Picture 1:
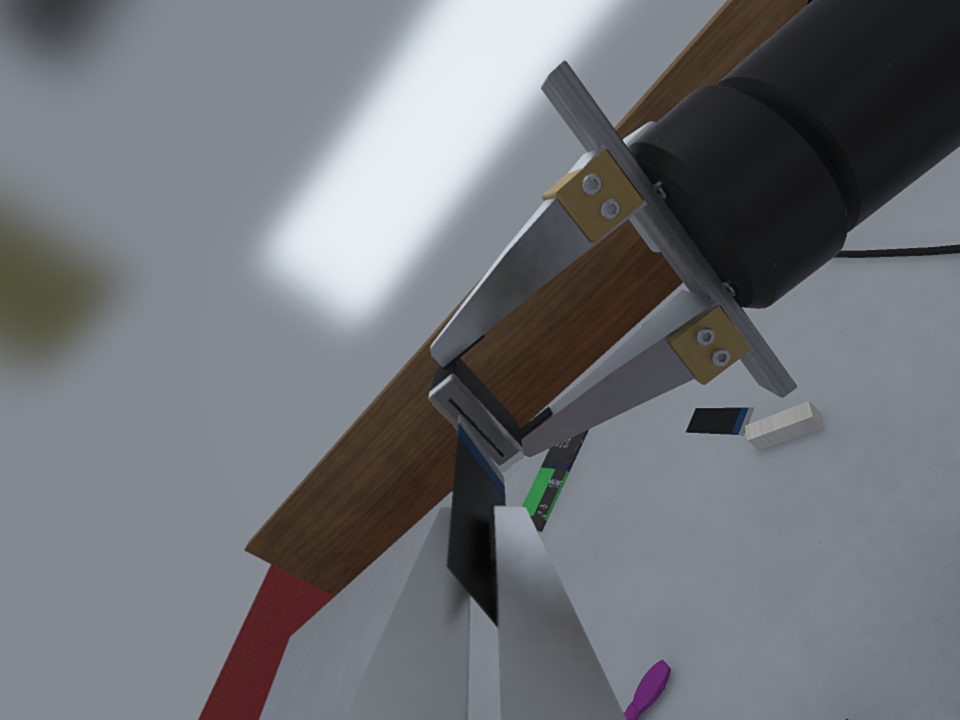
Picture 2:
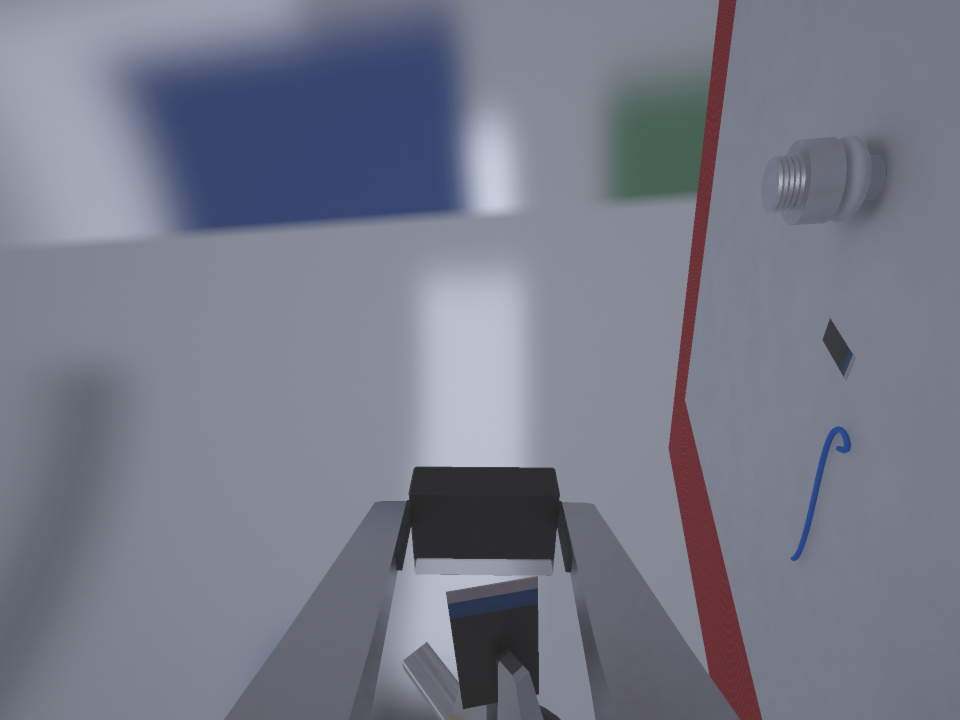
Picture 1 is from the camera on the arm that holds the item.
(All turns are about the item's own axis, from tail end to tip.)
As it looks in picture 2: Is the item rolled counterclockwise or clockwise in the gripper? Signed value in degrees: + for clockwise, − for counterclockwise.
+31

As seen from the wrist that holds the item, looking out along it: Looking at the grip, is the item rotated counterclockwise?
Yes

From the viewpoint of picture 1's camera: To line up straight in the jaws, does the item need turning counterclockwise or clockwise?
Clockwise
